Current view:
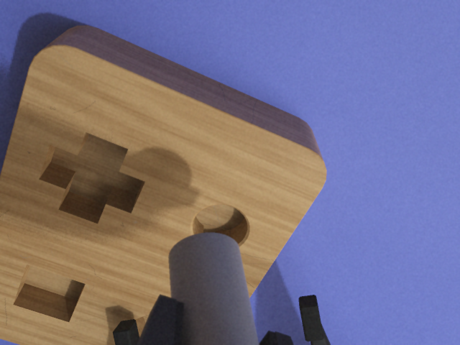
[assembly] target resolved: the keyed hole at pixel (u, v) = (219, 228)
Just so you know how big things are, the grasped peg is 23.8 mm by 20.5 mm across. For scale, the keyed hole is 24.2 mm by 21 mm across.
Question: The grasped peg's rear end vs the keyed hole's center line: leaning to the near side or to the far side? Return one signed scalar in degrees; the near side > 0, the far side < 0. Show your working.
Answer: Leading end at [204, 255]
20 mm back along its center line: [212, 319]
If it were straight, that would be at [200, 307]
The difference has a component of 13.5 px to the far side
At about 2.87 px/mm, that's 13.5 / 2.87 = 4.7 mm
Its rear end leans asin(4.7 / 20) = 14° that way, so its leading end points to the near side
=> -14

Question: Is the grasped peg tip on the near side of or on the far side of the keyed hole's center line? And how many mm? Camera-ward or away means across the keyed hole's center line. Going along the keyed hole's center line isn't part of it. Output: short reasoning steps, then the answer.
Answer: Leading end at [204, 255], keyed hole at [219, 228]
Gap along the axis ≈ 38.8 mm
Pushed straight in, it lands at [209, 185]
Its miss has a component of 43.3 px to the near side
Scale that way ≈ 2.26 px/mm
Offset = 43.3 / 2.26 = 19.2 mm
=> Near side, 19.2 mm

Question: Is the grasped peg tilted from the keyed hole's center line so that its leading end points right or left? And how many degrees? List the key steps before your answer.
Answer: Leading end at [204, 255]
20 mm back along its center line: [212, 319]
If it were straight, that would be at [200, 307]
The difference has a component of 12.5 px right
At about 3.97 px/mm, that's 12.5 / 3.97 = 3.1 mm
Its rear end leans asin(3.1 / 20) = 9° that way, so its leading end points left
=> Left, 9°

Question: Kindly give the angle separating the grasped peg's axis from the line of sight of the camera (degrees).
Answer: 54°

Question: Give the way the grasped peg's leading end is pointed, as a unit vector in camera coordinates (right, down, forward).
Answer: [-0.14, -0.67, 0.73]
